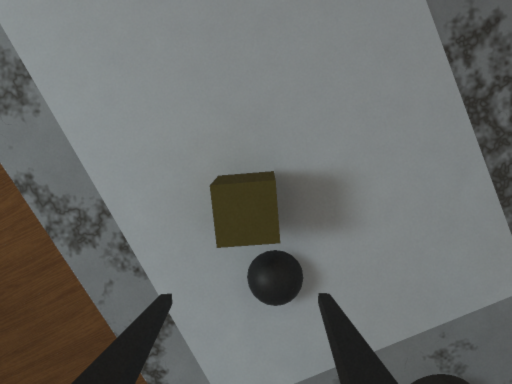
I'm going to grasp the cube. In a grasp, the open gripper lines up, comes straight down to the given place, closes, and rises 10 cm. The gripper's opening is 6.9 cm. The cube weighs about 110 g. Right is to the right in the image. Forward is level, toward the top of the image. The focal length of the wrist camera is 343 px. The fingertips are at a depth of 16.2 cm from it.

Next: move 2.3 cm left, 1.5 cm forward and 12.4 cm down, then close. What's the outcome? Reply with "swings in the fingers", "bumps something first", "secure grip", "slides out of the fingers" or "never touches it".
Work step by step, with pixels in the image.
Open fingertips: [183, 205] and [267, 204]
Their height above the table: 3.2 cm
Way in: a finger hits the cube at [267, 207].
Answer: bumps something first

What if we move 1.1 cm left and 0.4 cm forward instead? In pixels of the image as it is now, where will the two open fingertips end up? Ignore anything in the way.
[148, 291] and [294, 290]

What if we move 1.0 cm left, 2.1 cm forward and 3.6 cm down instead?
[170, 231] and [292, 230]

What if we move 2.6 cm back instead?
[174, 346] and [316, 346]

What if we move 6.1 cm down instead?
[196, 251] and [303, 250]
